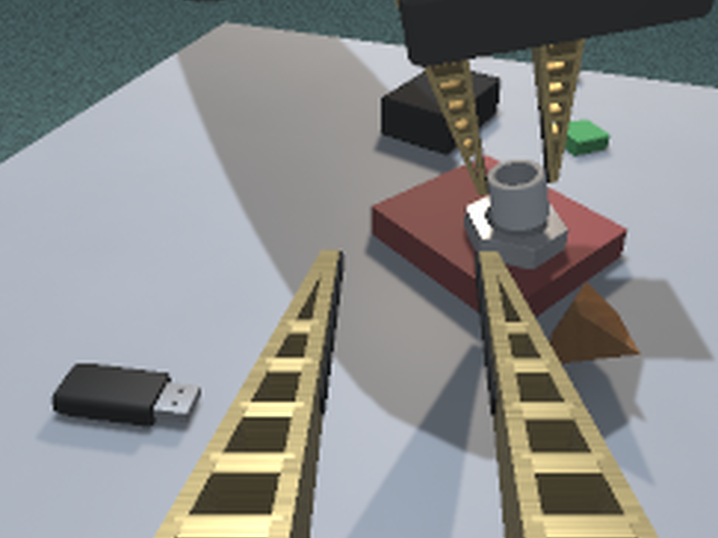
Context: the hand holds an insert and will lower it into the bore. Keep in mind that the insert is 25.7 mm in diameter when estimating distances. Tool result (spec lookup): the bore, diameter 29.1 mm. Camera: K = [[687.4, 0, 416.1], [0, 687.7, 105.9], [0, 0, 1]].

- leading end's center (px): (520, 212)
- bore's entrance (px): (516, 218)
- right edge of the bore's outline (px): (548, 223)
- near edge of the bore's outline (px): (513, 236)
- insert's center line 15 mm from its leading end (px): (517, 184)
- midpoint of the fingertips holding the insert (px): (517, 186)
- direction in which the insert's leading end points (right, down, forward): [0.17, 0.89, 0.42]
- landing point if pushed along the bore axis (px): (518, 225)
